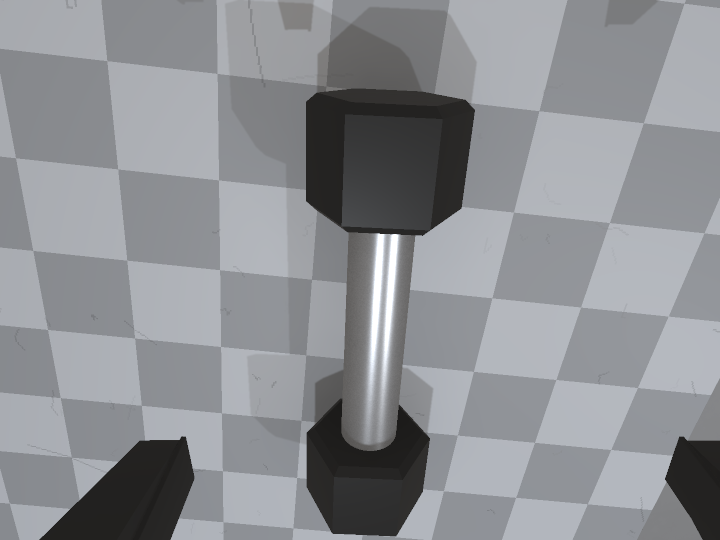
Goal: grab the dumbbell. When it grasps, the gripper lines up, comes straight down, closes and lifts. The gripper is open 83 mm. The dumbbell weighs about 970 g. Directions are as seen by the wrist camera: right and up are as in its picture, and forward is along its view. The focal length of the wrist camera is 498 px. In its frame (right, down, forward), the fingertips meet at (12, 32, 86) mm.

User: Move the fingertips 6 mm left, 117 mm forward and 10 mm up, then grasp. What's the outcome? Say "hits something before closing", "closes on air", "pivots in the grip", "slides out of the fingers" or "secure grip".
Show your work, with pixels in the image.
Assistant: Open fingertips: (274, 324) and (477, 323)
Their height above the table: 17 mm
Way in: clear.
The fingers overlap it by 19 mm from their tips.
Width at the pads: 23 mm
Once gripped, the pads press on it head-on.
Weight: about 970 g
Center of mass: (375, 333), 0 mm horizontally from the middle of where it's gripped
The pads can hold that.
Answer: secure grip

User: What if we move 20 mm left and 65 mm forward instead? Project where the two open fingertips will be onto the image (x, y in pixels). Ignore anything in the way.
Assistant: (198, 377) and (472, 377)
